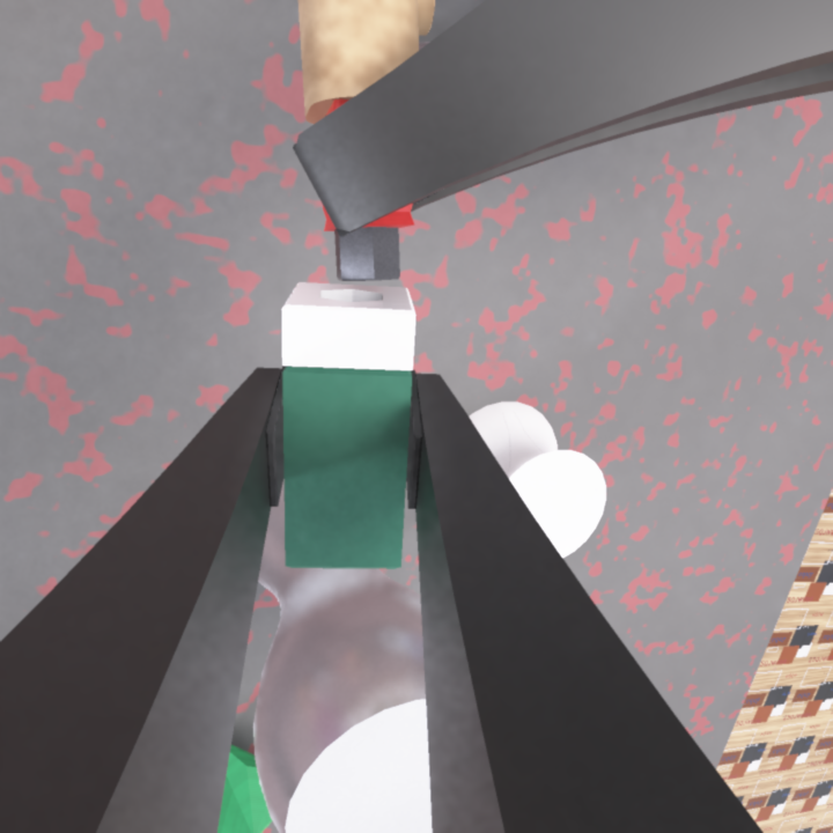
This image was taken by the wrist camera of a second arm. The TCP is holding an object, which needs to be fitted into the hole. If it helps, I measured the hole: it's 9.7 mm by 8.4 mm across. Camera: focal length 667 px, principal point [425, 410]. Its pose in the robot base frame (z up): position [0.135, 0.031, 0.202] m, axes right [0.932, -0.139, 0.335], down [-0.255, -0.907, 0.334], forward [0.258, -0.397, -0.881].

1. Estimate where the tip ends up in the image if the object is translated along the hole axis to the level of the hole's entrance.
[367, 297]
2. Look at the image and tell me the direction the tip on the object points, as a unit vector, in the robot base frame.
[-0.17, -0.98, 0.13]
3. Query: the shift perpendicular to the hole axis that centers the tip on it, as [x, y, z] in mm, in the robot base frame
[-1.9, 0.4, -1.3]
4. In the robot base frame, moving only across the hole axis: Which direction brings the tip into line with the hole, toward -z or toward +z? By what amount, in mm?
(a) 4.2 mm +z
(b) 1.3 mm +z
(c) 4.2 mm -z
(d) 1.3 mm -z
d
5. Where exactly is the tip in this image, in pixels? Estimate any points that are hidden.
[368, 279]
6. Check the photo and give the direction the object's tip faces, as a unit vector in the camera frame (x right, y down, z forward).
[0.02, 0.97, 0.23]
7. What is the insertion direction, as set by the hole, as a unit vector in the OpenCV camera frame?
[-0.06, 0.94, 0.34]
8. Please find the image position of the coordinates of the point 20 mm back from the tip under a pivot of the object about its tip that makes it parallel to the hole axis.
[373, 115]
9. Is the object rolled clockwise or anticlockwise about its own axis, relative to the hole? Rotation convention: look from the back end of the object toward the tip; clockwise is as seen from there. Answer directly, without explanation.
Anticlockwise
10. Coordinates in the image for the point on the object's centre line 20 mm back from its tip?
[361, 118]
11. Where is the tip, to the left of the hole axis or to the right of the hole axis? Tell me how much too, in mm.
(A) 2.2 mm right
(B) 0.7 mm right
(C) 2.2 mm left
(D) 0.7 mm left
A
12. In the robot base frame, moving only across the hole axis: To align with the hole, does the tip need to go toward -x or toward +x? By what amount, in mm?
-x, 1.9 mm
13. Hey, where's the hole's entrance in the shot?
[351, 295]
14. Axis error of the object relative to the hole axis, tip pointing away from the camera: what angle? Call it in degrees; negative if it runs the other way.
-7
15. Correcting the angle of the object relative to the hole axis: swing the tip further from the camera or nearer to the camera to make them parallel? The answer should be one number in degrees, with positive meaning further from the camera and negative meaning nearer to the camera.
7
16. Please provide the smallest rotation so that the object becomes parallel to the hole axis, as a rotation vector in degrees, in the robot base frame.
[8, -2, -2]
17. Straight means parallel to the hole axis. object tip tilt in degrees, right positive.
4
